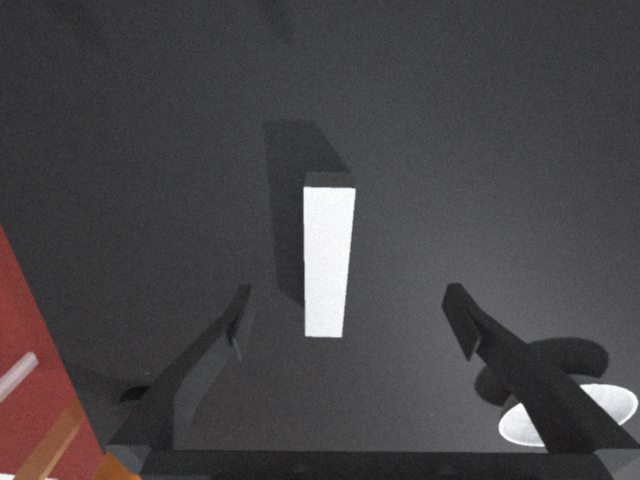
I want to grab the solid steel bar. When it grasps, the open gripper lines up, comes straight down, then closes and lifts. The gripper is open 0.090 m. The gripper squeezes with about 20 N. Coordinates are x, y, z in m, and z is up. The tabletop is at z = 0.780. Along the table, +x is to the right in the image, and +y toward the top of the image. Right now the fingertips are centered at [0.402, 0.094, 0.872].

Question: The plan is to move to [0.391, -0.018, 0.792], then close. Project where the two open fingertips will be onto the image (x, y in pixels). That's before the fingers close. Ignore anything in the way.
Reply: [276, 322] and [371, 322]

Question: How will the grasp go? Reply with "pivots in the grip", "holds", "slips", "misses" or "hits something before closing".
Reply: pivots in the grip

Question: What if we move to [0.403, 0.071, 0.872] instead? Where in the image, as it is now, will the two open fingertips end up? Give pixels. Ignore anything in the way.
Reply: [261, 329] and [433, 328]

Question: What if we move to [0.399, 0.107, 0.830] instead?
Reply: [261, 229] and [416, 227]

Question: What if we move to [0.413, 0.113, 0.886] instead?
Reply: [269, 287] and [495, 285]

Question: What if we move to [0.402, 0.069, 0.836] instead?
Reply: [272, 285] and [413, 283]

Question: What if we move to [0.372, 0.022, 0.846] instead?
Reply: [233, 344] and [362, 343]

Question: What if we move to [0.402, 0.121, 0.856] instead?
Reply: [255, 230] and [445, 228]

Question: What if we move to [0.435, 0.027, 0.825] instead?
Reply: [322, 317] and [442, 316]

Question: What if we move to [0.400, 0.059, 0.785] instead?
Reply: [281, 252] and [391, 251]
